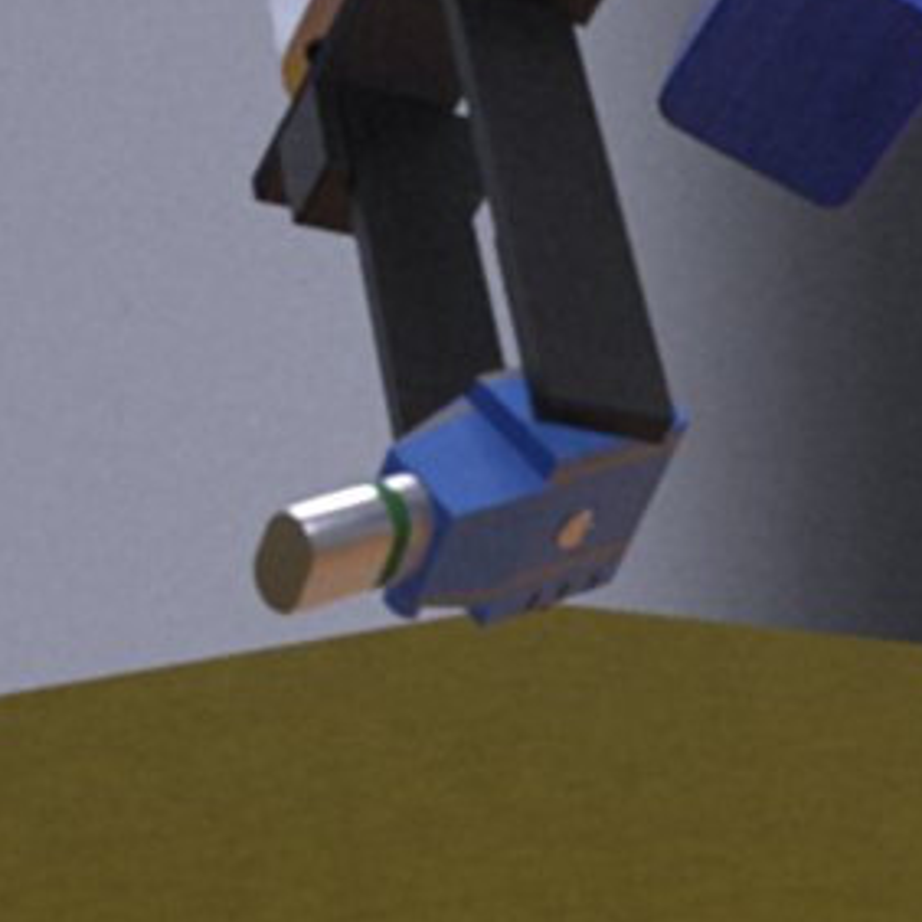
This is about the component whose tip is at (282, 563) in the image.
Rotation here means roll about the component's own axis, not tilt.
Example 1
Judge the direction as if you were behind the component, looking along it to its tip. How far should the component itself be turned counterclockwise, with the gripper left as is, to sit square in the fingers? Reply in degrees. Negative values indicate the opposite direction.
+8.2
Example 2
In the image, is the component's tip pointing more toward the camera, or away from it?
toward
